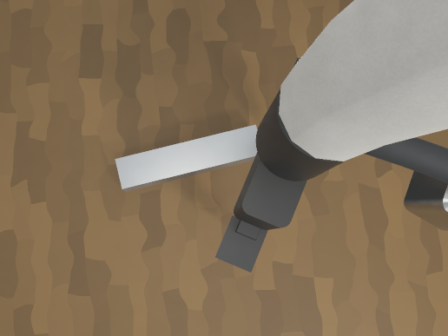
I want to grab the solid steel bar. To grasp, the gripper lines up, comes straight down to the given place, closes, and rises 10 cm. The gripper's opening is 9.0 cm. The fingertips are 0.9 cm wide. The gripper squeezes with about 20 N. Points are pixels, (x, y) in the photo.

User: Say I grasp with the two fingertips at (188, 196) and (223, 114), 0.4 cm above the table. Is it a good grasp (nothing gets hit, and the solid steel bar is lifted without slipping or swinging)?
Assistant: No.
